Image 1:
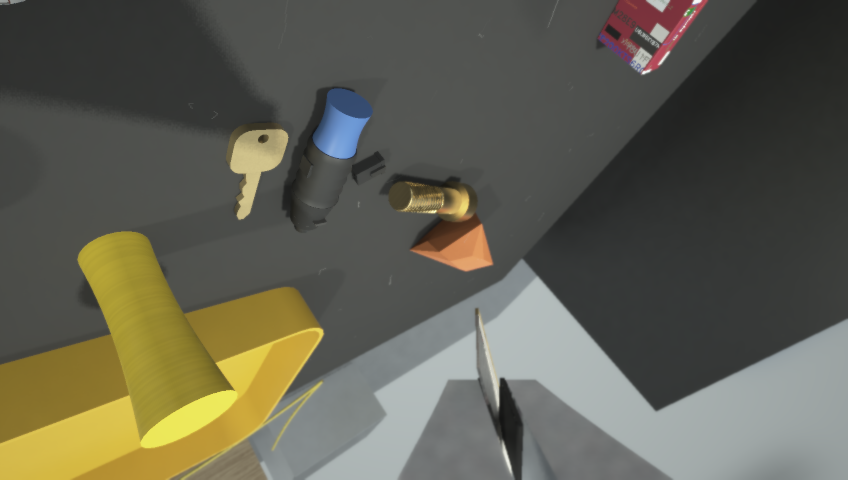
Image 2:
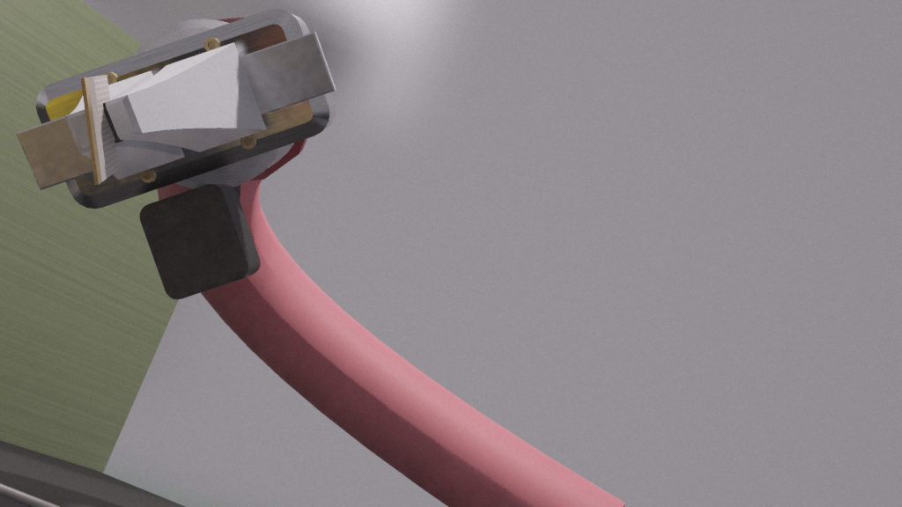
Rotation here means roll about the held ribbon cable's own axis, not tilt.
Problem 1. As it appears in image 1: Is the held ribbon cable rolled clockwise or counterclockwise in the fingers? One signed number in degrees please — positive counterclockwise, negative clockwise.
15.6

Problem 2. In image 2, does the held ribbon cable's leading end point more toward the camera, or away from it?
Toward
